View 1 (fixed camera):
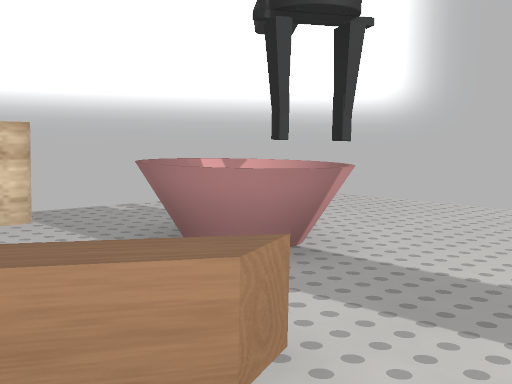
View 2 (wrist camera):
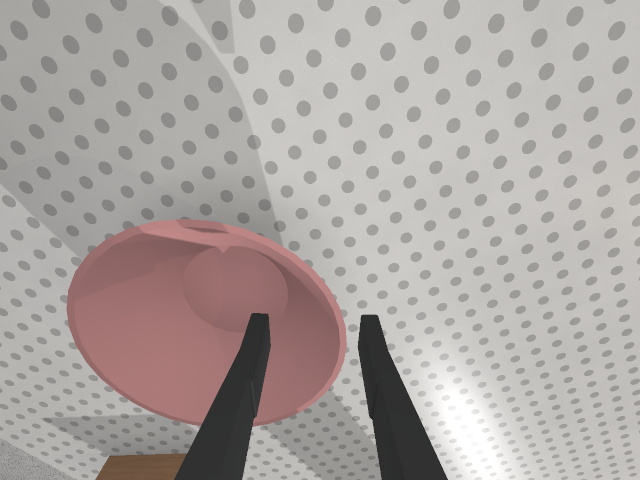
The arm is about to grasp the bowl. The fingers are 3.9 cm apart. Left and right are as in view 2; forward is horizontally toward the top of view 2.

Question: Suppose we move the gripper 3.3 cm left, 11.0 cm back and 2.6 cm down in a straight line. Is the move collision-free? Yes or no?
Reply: No
